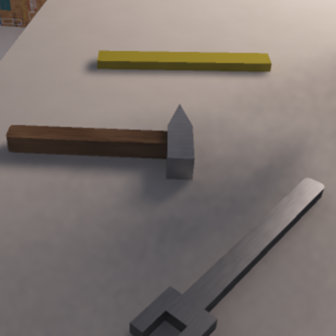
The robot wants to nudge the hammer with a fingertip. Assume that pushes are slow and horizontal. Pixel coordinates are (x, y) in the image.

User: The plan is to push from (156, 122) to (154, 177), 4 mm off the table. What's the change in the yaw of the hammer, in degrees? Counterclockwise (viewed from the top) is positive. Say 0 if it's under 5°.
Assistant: 37
